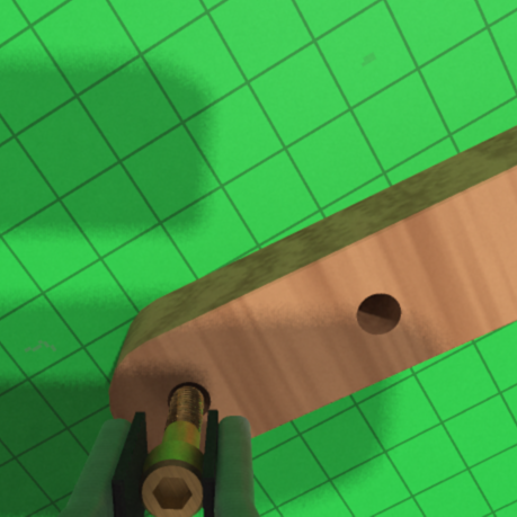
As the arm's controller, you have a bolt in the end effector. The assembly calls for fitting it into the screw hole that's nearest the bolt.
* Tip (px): (187, 400)
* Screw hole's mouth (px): (189, 401)
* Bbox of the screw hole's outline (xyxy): [167, 382, 210, 420]
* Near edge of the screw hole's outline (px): (190, 382)
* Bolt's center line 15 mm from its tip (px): (179, 453)
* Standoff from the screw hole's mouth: 0.4 mm
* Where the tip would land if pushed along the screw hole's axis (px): (188, 399)
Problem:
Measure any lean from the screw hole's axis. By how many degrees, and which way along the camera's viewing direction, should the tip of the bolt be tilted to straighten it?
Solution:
6° toward the camera
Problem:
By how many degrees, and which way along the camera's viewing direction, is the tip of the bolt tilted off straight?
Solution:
6° away from the camera
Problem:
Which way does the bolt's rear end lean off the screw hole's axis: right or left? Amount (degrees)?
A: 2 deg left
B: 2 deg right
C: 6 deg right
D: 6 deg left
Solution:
A
